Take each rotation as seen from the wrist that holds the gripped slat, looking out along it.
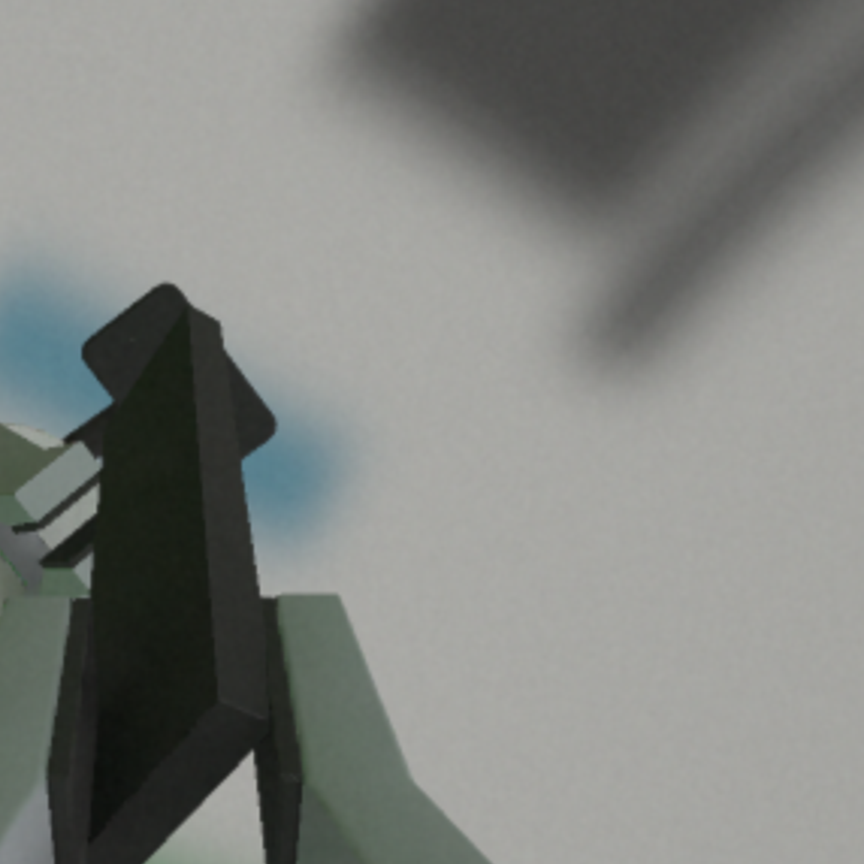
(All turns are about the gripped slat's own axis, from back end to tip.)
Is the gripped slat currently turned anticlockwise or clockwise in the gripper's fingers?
clockwise
